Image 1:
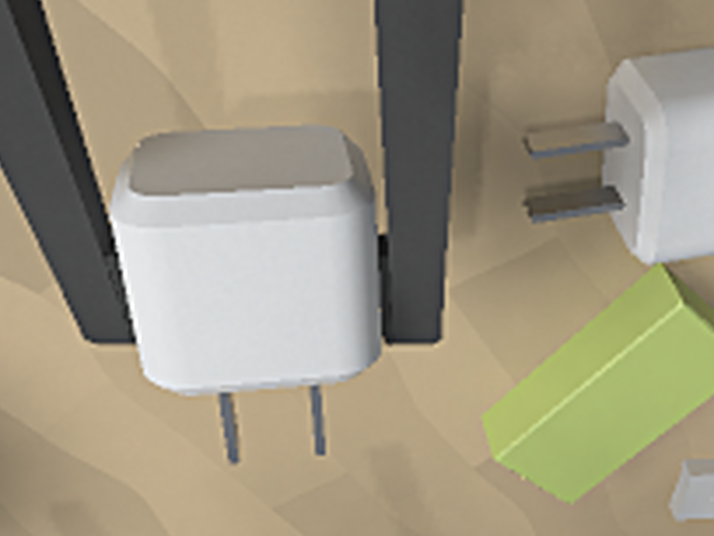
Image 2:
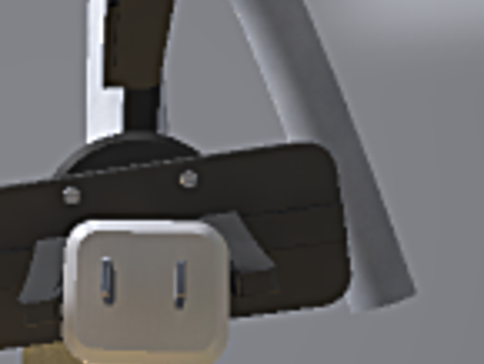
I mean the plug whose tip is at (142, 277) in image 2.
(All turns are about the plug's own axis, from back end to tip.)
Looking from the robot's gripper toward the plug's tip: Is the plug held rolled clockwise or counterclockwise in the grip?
Counterclockwise
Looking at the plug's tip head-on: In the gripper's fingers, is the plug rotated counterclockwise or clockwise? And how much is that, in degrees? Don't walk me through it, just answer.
9.7° clockwise
